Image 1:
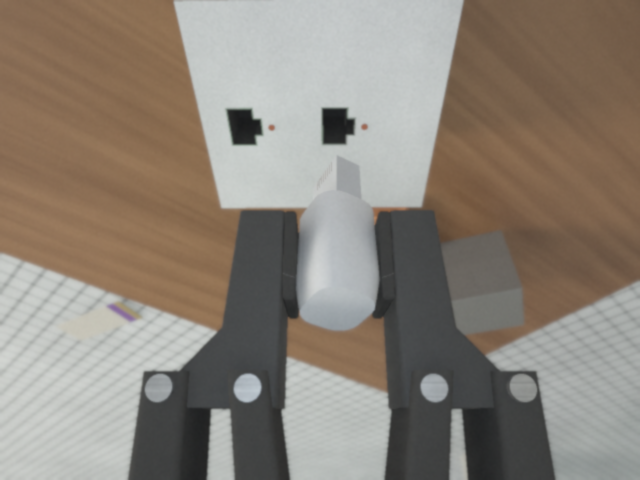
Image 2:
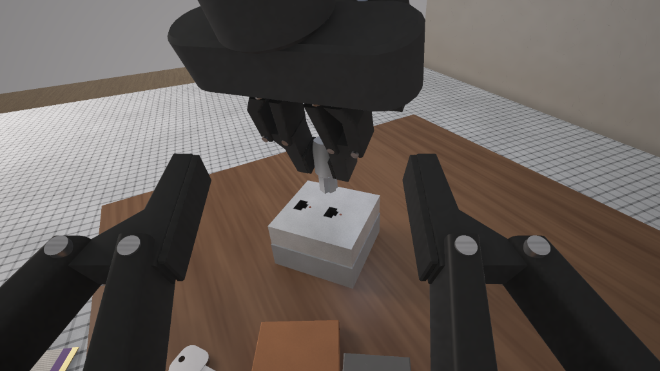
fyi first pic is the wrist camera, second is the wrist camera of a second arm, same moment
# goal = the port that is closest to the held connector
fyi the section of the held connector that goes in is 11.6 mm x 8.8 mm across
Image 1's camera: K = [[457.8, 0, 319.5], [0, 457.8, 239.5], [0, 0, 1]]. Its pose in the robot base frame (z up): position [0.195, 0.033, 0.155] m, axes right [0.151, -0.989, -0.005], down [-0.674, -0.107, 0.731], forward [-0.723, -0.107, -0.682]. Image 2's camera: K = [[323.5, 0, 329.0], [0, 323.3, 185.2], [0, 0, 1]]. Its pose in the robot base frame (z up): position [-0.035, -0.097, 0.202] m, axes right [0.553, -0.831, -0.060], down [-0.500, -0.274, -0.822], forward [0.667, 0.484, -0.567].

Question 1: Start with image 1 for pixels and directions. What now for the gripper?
Turn the held connector 29.6° counterclockwise, as seen from its rear end. Then slide it straight in.
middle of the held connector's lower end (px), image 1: (336, 175)
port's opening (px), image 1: (334, 126)
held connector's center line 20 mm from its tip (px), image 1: (336, 232)
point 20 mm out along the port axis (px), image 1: (335, 170)
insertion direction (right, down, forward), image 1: [0.01, -0.73, 0.68]
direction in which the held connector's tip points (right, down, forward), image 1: [0.02, -0.73, 0.68]
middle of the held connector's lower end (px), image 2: (328, 189)
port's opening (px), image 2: (330, 212)
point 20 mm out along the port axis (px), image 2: (328, 191)
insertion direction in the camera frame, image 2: [0.06, 0.82, 0.57]
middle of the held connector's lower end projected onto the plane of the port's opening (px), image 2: (330, 212)
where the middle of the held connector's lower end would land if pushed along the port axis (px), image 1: (334, 126)
